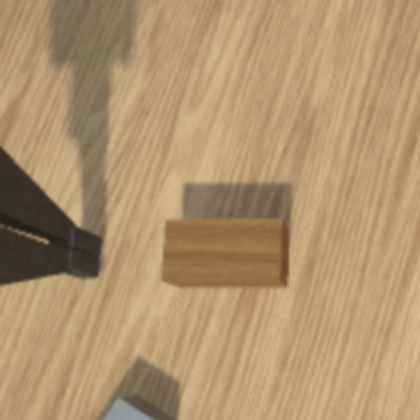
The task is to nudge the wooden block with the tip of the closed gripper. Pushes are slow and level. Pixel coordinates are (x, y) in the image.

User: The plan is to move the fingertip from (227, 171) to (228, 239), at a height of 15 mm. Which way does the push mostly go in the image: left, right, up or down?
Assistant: down

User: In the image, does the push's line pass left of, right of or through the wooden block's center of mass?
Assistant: Through it

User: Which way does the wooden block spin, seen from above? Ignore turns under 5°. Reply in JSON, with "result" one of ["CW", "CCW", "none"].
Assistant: {"result": "none"}
